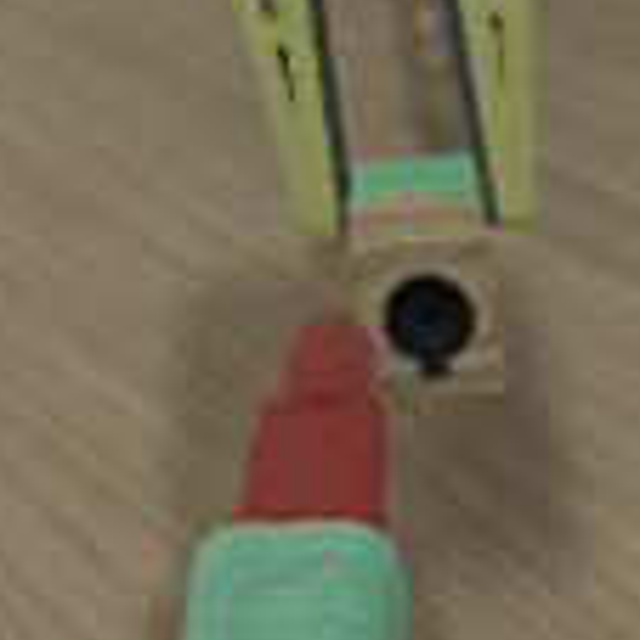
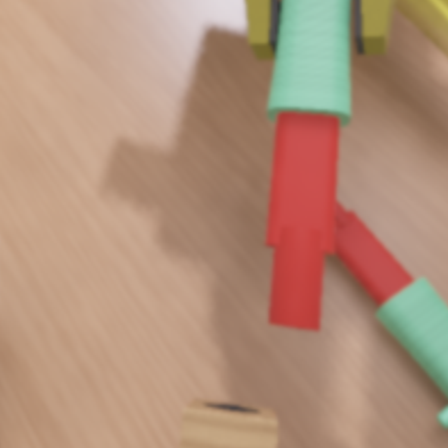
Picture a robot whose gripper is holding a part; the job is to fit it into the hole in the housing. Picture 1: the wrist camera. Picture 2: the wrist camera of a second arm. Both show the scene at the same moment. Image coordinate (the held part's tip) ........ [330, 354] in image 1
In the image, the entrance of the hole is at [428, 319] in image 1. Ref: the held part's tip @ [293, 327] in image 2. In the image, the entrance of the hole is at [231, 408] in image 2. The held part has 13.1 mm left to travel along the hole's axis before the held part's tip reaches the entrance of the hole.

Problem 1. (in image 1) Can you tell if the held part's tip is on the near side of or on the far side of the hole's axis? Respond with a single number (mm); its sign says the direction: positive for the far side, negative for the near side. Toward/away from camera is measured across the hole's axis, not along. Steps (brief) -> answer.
Image 1: leading end at [330, 354], hole at [428, 319]
Image 2: leading end at [293, 327], hole at [231, 408]
Let g be the gap along the axis, d the offset away from image 1's camera, and s the offset to the right in image 1
s ≈ -9.4 mm
In image 1 it looks 2.8 mm out along the axis: 0.4 g + 0.91 d + 0.06 s = 2.8
In image 2 it looks 12.8 mm out along the axis: 1.0 g + 0.09 d + 0.01 s = 12.8
Solving: g = 13.1 mm, d = -2.1 mm
Answer: -2.1
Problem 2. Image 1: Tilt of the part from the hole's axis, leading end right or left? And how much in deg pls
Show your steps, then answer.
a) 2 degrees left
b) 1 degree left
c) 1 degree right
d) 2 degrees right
Leading end at [330, 354]
30 mm back along its center line: [306, 543]
If it were straight, that would be at [317, 542]
The difference has a component of 11.8 px left
At about 13.78 px/mm, that's 11.8 / 13.78 = 0.9 mm
Its tail end leans asin(0.9 / 30) = 2° that way, so its leading end points right
Answer: d
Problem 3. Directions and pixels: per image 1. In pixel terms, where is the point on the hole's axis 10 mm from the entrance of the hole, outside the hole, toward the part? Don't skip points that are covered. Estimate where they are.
[432, 365]
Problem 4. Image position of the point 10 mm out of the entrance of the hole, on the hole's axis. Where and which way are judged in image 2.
[236, 341]
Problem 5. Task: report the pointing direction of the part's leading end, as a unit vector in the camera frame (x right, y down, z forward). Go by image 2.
[-0.14, 0.93, -0.35]
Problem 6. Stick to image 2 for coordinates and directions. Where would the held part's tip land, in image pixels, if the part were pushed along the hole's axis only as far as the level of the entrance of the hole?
[290, 418]
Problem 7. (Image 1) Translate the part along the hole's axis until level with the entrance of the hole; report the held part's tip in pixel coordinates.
[334, 294]
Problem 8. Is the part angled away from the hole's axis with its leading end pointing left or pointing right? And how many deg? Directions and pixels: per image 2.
2 degrees left
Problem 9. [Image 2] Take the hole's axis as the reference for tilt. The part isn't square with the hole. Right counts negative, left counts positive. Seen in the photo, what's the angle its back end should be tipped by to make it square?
2°
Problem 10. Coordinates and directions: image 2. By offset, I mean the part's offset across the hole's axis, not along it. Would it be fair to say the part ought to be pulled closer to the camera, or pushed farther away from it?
pushed
